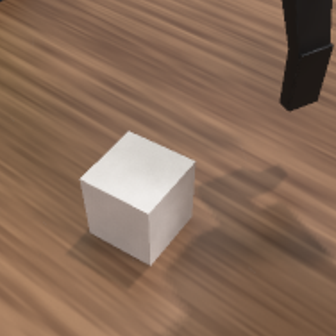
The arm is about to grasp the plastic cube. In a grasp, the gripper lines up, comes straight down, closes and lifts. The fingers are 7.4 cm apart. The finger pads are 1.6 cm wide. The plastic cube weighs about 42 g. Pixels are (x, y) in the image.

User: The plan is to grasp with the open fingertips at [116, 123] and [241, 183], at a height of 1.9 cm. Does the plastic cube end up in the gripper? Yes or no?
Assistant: No
